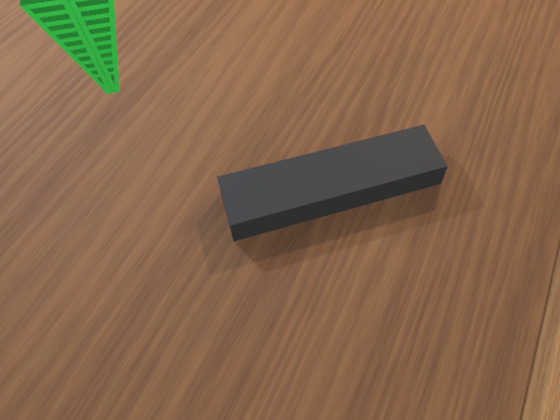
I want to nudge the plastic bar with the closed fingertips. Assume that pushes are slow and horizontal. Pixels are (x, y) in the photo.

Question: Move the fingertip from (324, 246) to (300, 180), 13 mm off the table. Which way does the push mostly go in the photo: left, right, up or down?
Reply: up

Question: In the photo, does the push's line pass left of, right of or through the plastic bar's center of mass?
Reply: Left of it

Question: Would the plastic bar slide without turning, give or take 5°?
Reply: No
